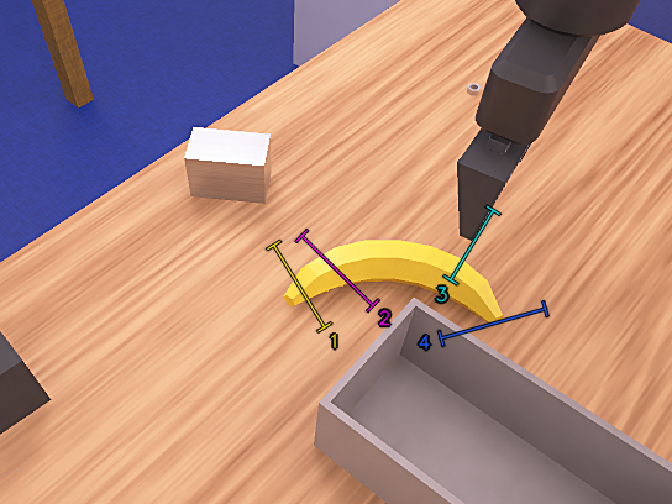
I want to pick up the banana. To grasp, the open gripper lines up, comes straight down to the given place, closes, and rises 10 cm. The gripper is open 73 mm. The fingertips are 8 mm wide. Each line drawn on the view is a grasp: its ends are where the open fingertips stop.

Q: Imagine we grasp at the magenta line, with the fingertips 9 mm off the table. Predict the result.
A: It's held firmly, and lifts cleanly.
